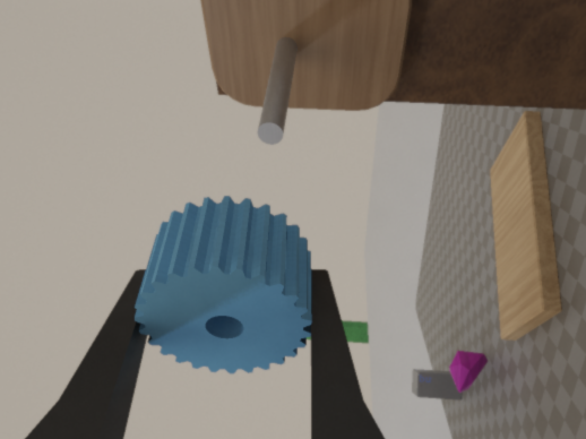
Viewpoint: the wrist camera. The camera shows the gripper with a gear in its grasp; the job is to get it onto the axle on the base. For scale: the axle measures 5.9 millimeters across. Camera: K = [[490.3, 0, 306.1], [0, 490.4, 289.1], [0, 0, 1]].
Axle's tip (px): (270, 133)
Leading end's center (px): (234, 257)
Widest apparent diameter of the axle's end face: 26 px
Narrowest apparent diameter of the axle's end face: 21 px
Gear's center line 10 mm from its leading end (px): (228, 299)
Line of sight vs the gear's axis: 46°
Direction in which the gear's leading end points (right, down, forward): [0.00, -0.75, 0.66]
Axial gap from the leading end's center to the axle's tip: 37.8 mm
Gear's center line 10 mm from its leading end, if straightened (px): (224, 302)
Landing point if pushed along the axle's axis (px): (260, 131)
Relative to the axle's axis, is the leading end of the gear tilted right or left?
Left
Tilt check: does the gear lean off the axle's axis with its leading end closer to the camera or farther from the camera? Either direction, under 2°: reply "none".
Farther
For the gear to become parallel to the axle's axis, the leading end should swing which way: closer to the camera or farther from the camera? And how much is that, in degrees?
6° closer
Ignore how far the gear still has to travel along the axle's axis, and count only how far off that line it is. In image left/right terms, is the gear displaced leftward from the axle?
Yes
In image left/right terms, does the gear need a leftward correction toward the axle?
No
